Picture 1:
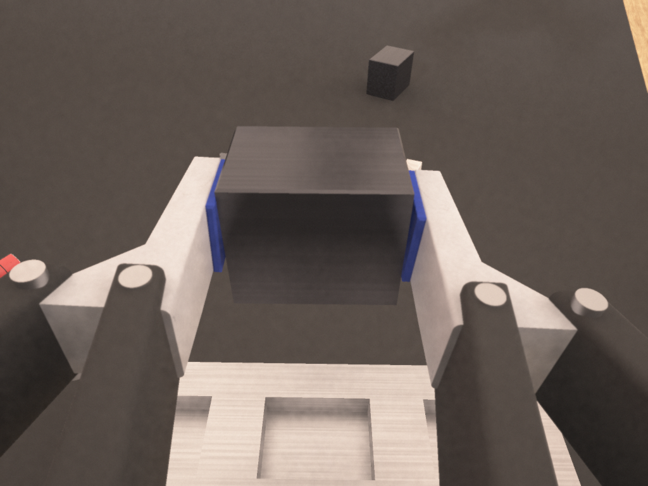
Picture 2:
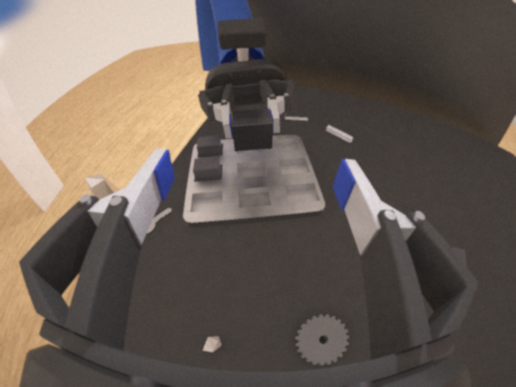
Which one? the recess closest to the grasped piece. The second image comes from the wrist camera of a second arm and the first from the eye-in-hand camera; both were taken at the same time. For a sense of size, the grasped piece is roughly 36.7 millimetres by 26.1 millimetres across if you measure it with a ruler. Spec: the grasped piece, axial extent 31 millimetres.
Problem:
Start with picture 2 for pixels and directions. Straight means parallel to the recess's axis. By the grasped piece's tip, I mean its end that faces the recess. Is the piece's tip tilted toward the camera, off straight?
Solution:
No.
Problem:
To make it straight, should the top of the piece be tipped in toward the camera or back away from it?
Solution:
It should be tipped 3 degrees back away from the camera.
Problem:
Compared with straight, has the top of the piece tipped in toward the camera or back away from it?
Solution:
It has tipped 3 degrees in toward the camera.
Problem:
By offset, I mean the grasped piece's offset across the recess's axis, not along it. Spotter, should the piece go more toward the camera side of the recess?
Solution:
No
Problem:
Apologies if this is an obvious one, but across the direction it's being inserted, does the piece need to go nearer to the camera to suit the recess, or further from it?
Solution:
further
